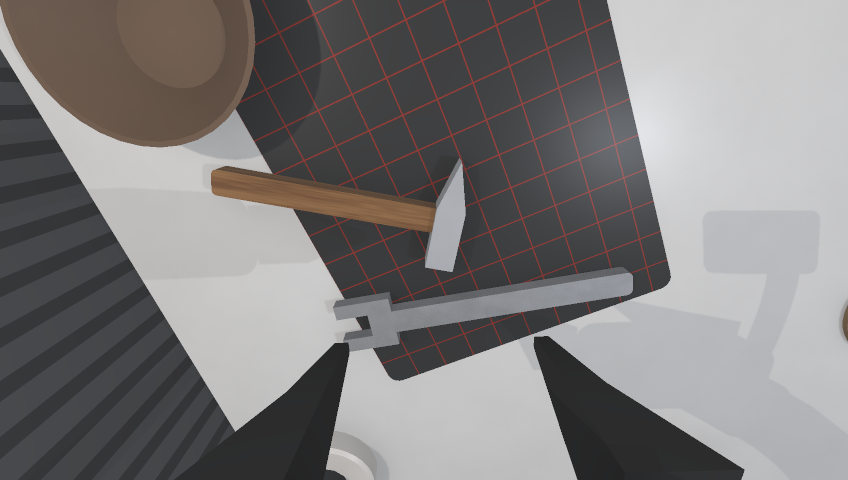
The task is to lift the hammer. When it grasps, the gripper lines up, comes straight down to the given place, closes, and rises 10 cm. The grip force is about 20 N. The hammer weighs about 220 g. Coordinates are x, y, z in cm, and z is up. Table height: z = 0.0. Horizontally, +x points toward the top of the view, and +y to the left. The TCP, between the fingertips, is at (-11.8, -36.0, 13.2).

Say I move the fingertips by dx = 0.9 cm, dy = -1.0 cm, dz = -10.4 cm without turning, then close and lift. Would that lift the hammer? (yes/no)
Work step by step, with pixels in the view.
Open fingertips: (391, 243) and (509, 238)
Their height above the table: 2.8 cm
Way in: clear.
Between the pads: nothing. They close 0.8 cm short of it.
Answer: no

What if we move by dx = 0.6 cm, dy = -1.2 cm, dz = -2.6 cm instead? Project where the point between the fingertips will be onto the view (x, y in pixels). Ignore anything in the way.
(462, 301)

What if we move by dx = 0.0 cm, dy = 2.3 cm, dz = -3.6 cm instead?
(394, 302)

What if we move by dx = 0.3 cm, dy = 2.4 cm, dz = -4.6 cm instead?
(393, 289)

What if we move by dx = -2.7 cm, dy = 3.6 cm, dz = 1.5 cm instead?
(357, 418)

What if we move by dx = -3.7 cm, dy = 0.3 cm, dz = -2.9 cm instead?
(432, 369)

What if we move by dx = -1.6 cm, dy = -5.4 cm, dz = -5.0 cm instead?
(531, 314)

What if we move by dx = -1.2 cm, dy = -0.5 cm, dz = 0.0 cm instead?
(452, 366)
